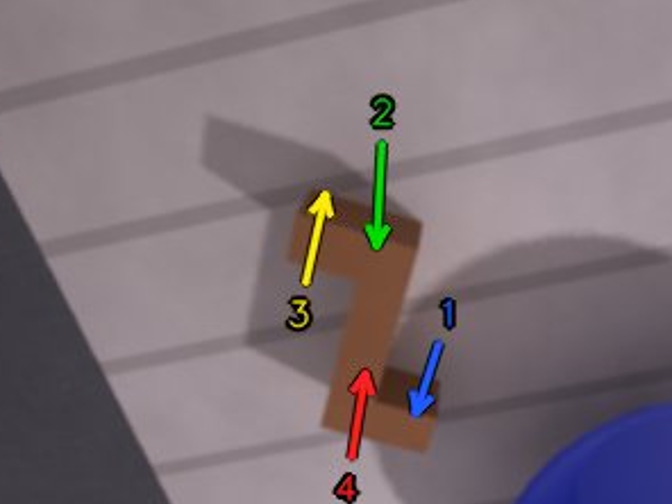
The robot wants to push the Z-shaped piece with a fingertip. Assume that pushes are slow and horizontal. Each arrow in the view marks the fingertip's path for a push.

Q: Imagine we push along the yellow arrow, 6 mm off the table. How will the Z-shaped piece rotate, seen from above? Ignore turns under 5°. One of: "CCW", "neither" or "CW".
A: CW
